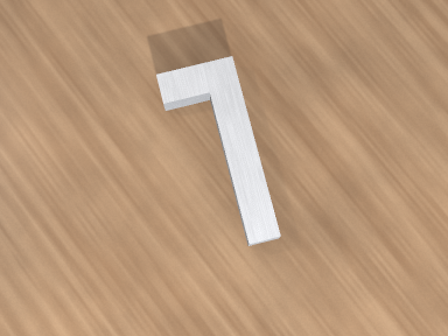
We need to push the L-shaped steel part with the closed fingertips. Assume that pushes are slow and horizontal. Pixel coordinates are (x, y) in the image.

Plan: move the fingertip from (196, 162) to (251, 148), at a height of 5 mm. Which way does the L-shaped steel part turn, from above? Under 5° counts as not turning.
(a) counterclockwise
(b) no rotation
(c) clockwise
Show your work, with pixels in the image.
In the image, it goes mostly right.
The center of mass is at (228, 137).
The push's line passes below the center of mass.
Pushing right, below the center of mass, turns it counterclockwise.
Answer: a
